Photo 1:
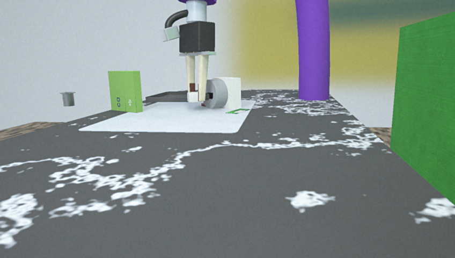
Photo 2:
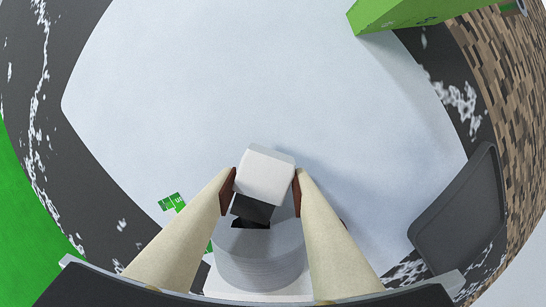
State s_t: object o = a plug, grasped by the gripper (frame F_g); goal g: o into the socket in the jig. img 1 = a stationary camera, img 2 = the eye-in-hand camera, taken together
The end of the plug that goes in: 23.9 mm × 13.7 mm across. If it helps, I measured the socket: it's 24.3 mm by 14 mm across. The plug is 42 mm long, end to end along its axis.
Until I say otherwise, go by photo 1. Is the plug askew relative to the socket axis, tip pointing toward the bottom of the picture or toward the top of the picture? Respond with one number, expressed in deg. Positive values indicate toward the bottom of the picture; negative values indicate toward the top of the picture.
2.1

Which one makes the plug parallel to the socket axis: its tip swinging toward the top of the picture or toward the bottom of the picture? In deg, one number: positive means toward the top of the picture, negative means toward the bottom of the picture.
2.1

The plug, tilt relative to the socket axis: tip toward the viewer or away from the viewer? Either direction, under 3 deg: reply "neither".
Toward

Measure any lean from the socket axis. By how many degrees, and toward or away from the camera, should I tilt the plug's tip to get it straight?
19.8 degrees, away from the camera.

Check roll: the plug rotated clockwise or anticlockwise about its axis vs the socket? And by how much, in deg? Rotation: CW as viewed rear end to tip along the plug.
0.0 deg

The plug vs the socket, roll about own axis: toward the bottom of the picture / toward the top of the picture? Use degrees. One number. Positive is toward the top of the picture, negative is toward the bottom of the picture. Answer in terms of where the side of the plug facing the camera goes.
0.0
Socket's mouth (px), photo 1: [210, 95]
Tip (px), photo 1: [208, 96]
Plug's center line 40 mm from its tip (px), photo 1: [189, 97]
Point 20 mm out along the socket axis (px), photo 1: [201, 96]
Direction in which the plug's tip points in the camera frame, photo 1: [0.97, -0.08, 0.25]
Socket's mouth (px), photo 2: [251, 222]
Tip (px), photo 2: [249, 214]
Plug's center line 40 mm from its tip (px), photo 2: [271, 156]
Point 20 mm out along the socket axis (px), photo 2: [249, 194]
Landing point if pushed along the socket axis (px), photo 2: [250, 221]
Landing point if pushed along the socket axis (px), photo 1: [210, 96]
